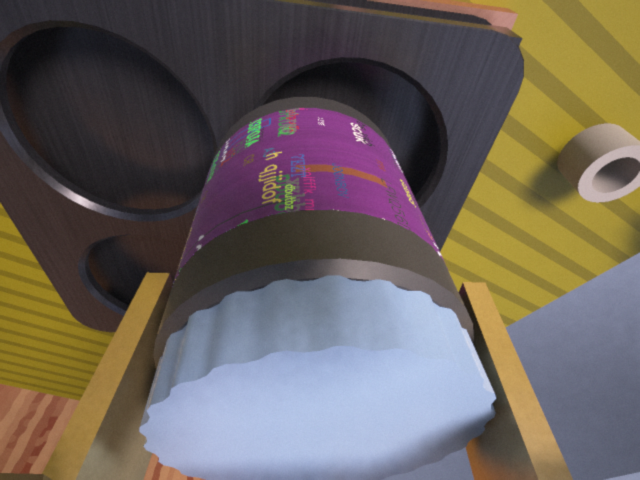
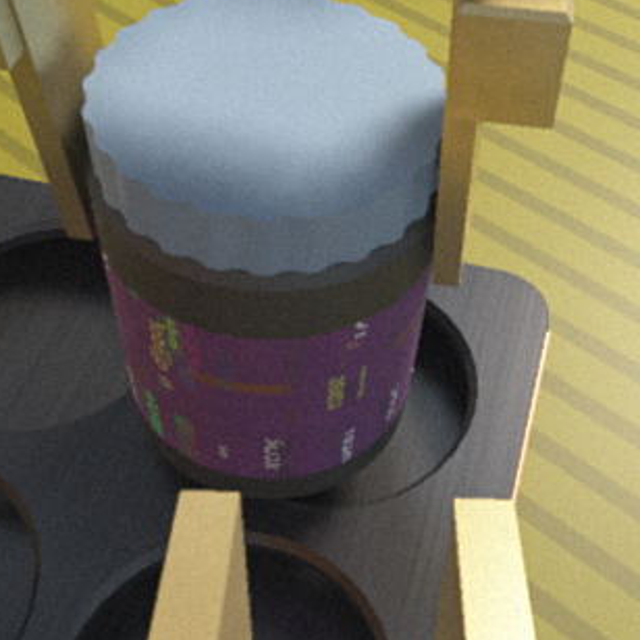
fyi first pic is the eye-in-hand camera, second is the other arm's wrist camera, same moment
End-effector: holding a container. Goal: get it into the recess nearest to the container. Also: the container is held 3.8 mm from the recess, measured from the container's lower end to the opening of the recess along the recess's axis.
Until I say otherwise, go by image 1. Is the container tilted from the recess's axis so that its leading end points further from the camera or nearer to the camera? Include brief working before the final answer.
Leading end at (305, 186)
50 mm back along its center line: (312, 293)
If it were straight, that would be at (296, 298)
The difference has a component of 4.1 px nearer to the camera
At about 2.39 px/mm, that's 4.1 / 2.39 = 1.7 mm
Its rear end leans asin(1.7 / 50) = 2° that way, so its leading end points further from the camera
Final answer: Further
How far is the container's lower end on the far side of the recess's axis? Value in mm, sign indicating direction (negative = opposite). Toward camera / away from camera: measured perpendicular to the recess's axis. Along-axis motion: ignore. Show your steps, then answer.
Image 1: leading end at (305, 186), recess at (343, 166)
Image 2: leading end at (272, 384), recess at (332, 380)
Let g be the gap along the axis, d the offset away from image 1's camera, and s the offset to the right in image 1
s ≈ -13.6 mm
In image 1 it looks 6.1 mm out along the axis: 0.53 g + 0.84 d + 0.08 s = 6.1
In image 2 it looks 0.0 mm out along the axis: 0.58 g - 0.79 d - 0.19 s = 0.0
Solving: g = 3.9 mm, d = 6.1 mm
Final answer: 6.1
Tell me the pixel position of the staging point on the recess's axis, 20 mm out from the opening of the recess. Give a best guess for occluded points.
(345, 200)
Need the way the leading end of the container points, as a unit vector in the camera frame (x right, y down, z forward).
[-0.07, -0.66, 0.75]
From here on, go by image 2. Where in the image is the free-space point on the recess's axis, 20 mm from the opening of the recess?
(328, 330)
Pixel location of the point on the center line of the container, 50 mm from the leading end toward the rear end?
(271, 237)
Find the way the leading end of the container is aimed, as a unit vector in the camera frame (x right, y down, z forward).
[-0.07, 0.58, 0.81]
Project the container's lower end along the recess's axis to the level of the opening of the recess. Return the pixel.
(273, 393)
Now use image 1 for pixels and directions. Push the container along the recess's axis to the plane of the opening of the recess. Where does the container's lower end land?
(305, 180)
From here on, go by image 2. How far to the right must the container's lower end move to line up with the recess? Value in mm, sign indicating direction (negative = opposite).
14.8
